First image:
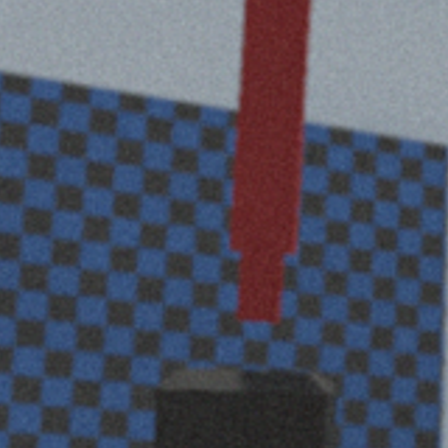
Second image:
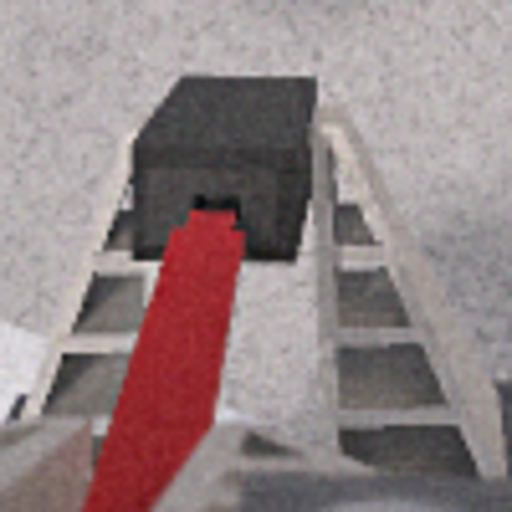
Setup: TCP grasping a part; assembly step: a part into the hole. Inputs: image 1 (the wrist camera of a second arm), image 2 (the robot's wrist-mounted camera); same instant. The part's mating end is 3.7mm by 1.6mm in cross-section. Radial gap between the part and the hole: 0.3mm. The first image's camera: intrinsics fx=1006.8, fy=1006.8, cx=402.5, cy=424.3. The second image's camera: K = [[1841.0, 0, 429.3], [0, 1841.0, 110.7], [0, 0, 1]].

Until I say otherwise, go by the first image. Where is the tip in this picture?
x=258, y=321
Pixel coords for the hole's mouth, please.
x=257, y=370
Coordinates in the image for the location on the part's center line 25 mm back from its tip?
x=276, y=39
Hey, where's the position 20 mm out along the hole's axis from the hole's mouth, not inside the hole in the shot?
x=261, y=146
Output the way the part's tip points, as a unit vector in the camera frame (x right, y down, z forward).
[-0.07, 0.99, 0.07]
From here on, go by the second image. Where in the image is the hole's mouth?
x=217, y=207
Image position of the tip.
x=212, y=220
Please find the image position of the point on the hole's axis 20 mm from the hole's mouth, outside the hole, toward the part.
x=190, y=269
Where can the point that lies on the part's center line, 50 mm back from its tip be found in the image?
x=161, y=431
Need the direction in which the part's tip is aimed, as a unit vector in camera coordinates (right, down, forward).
[-0.06, -0.19, 0.98]
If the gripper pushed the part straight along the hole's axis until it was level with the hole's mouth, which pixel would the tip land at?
x=217, y=208
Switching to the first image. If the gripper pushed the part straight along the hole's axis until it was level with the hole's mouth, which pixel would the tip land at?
x=257, y=370
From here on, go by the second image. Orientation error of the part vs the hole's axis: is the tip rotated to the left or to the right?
left
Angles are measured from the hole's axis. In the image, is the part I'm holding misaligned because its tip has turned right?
No
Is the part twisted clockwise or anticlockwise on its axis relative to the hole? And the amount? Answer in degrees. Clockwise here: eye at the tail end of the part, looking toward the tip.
Unclear from this view: somewhere between 8° clockwise and 21° anticlockwise. I'd look again from closer, or from another side.
